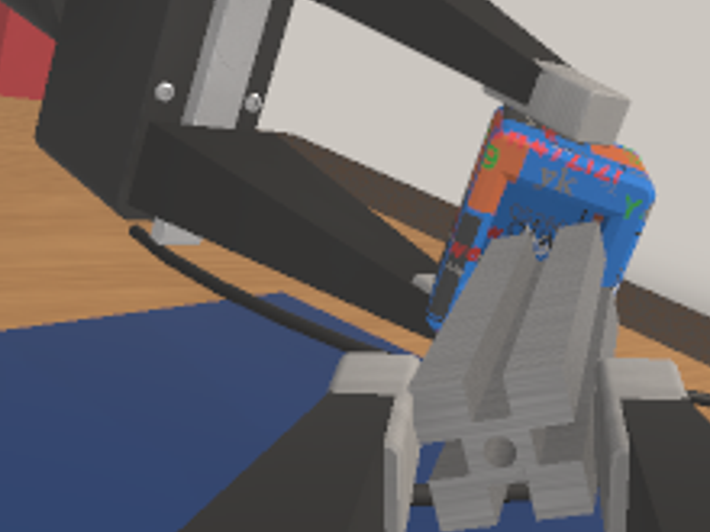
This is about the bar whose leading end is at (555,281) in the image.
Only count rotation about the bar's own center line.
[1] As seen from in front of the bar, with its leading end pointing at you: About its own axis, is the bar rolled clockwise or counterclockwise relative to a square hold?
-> Clockwise
